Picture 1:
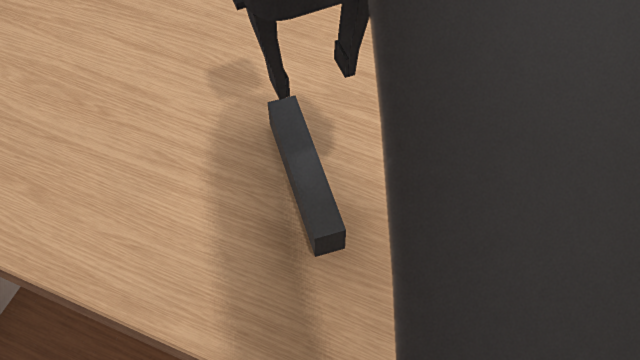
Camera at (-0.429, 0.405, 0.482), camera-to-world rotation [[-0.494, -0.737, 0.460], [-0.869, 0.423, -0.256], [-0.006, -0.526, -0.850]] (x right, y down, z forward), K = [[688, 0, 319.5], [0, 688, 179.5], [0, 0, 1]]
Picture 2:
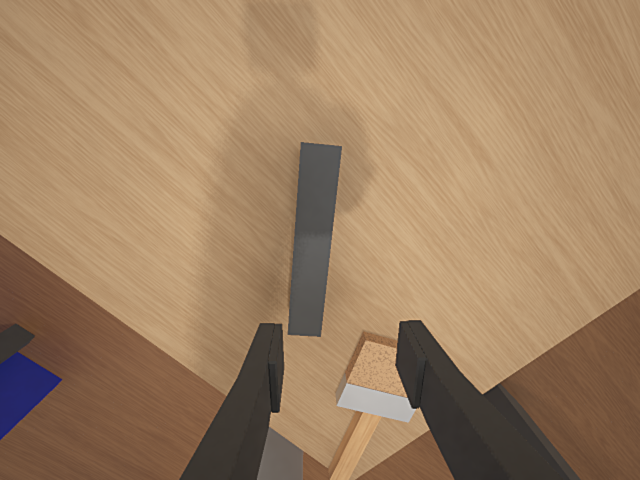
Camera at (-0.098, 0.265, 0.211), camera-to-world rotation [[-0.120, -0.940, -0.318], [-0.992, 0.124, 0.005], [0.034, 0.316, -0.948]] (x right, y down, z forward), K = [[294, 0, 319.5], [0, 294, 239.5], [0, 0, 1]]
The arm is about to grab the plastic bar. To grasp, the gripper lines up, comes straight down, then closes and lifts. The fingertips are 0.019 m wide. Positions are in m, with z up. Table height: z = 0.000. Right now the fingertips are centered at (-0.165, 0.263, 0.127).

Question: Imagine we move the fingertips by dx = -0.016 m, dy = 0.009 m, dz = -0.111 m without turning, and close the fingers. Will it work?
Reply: Yes.

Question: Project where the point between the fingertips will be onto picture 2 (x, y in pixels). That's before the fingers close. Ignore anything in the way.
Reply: (314, 263)
